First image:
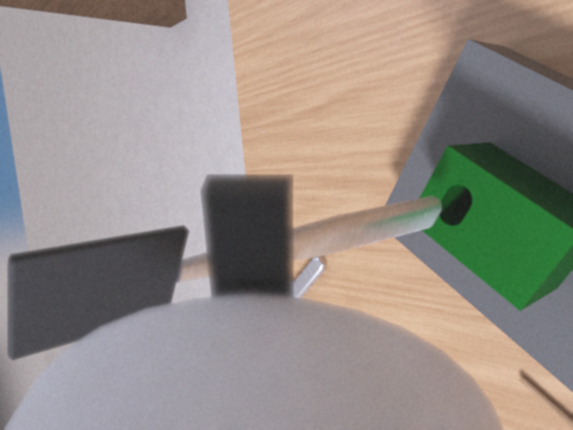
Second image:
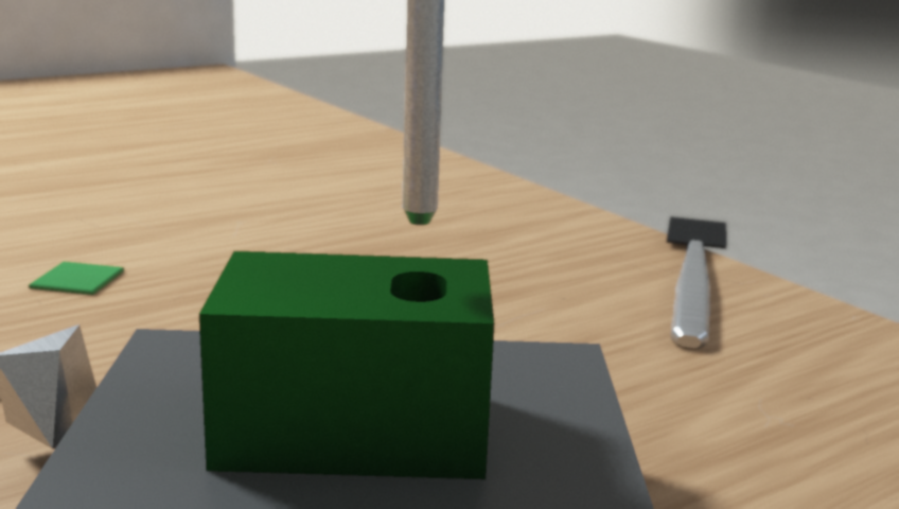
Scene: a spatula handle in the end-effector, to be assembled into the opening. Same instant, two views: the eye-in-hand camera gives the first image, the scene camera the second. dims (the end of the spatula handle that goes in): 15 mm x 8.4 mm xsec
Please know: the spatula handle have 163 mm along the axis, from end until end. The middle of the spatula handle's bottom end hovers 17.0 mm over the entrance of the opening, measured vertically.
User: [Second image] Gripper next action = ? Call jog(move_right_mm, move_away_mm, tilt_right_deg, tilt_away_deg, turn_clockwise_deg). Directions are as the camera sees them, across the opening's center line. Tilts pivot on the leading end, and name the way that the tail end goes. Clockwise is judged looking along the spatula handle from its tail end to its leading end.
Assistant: jog(0.2, -0.2, 0, 0, 0)
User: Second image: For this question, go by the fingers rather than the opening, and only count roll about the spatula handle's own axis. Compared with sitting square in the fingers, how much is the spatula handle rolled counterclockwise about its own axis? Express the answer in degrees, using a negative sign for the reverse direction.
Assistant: -16
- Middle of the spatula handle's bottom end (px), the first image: [434, 211]
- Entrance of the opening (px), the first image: [454, 205]
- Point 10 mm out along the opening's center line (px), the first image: [442, 208]
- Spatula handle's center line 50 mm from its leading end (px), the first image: [358, 229]
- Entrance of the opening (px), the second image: [418, 286]
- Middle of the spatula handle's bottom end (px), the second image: [419, 219]
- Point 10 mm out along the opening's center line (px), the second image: [419, 247]
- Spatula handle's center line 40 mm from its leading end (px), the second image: [424, 49]
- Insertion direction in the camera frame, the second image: [-0.04, 0.94, 0.34]
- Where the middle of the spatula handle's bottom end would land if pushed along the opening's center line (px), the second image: [417, 285]
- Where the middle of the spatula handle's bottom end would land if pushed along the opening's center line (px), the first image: [455, 206]
